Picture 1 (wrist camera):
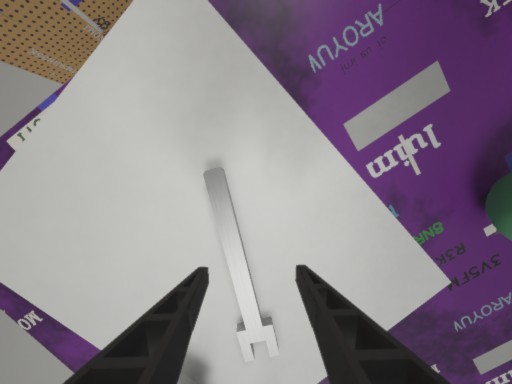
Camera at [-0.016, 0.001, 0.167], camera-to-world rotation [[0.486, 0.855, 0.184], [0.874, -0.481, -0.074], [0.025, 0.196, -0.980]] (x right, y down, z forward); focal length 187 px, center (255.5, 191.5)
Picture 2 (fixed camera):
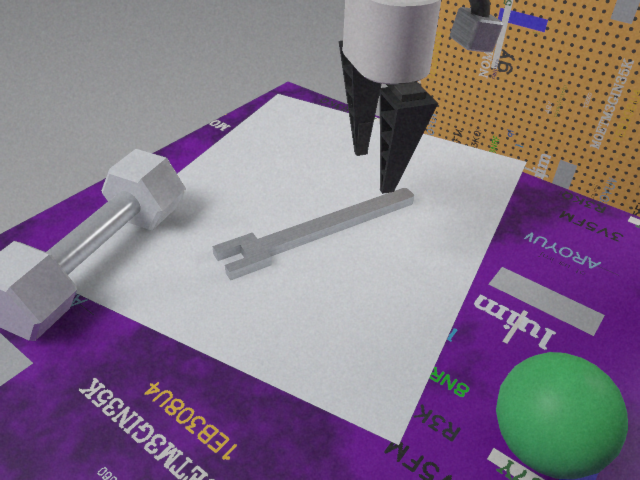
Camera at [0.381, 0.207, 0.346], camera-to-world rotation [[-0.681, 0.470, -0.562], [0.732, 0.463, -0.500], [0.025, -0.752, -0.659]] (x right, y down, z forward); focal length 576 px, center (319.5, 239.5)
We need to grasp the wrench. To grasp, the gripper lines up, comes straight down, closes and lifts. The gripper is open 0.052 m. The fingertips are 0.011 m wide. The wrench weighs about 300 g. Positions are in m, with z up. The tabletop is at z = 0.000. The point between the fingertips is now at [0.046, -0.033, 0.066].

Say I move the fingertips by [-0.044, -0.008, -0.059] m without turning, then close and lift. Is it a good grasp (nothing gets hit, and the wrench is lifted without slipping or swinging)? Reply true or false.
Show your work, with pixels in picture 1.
Open fingertips: [189, 196] and [249, 195]
Their height above the table: 0.007 m
Way in: clear.
The fingers overlap it by 0.003 m from their tips.
Width at the pads: 0.018 m
Once gripped, the pads press on it about 10° from head-on.
Weight: about 300 g
Center of mass: [242, 279], 0.086 m horizontally from the middle of where it's gripped
That's more twist than the pads can resist.
Answer: false

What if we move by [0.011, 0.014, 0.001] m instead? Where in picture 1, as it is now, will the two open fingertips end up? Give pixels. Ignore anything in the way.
[238, 279] and [324, 277]

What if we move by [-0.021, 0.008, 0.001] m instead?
[200, 240] and [291, 238]

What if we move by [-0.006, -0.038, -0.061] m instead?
[185, 247] and [241, 246]

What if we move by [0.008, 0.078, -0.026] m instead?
[317, 210] and [389, 209]

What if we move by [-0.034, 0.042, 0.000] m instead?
[241, 193] and [335, 192]

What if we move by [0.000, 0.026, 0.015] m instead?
[245, 270] and [346, 268]

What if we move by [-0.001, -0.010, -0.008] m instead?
[197, 272] and [278, 270]

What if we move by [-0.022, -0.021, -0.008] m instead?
[165, 254] and [248, 253]
